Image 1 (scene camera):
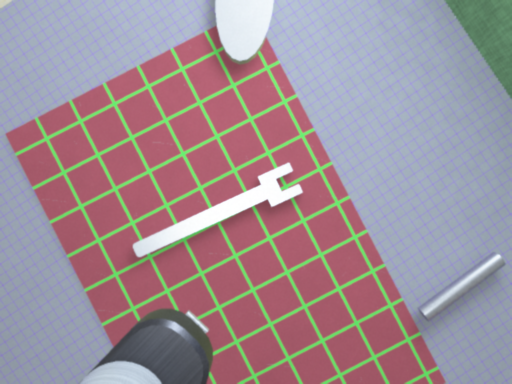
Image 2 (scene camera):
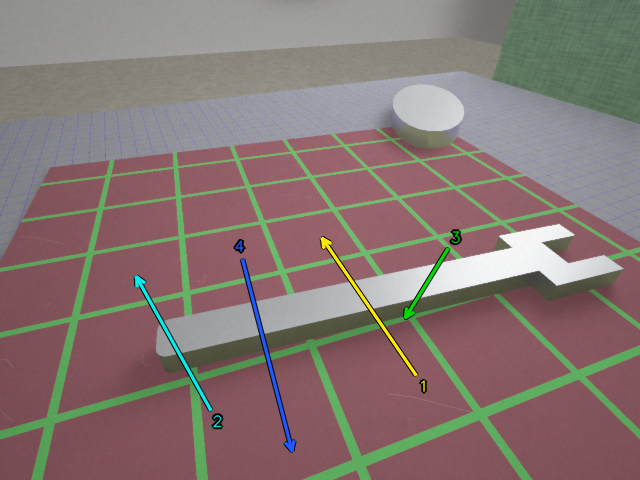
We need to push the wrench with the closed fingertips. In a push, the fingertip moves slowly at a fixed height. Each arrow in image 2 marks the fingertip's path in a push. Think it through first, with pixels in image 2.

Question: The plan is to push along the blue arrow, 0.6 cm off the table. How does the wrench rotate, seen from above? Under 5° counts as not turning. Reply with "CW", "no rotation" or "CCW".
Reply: Center of mass: (424, 288)
Path: (242, 260) to (291, 450)
Looking along the push, its line passes 8.4 cm right of the center of mass.
Pushing on the right turns it counterclockwise.
Answer: CCW
